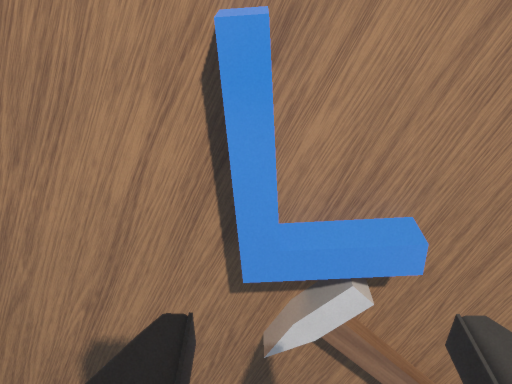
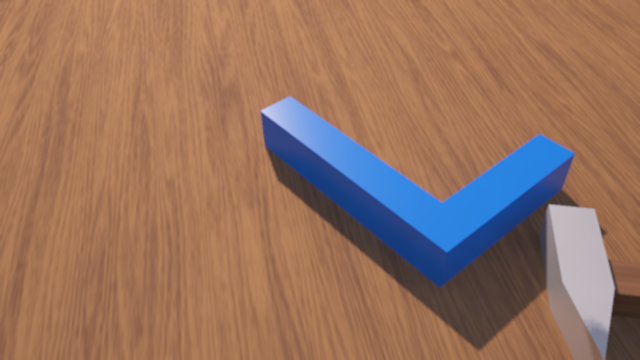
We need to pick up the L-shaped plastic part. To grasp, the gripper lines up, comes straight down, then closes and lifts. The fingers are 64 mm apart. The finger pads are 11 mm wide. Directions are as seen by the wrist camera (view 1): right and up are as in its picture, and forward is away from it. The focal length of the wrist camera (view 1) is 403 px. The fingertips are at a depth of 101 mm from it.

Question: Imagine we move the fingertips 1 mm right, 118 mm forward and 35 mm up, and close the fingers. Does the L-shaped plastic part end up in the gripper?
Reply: Yes.
